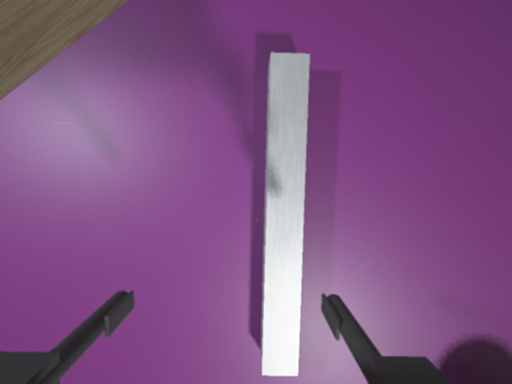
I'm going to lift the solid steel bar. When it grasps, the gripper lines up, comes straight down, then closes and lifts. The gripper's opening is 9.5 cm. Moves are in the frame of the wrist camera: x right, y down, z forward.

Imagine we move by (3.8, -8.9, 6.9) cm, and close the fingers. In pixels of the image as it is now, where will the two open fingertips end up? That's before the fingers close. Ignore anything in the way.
(225, 146) and (348, 149)

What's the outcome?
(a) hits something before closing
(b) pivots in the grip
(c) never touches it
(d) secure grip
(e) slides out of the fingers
b

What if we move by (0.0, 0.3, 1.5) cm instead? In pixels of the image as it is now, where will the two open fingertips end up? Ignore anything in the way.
(146, 294) and (314, 297)

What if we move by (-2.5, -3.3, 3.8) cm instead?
(121, 225) and (268, 228)
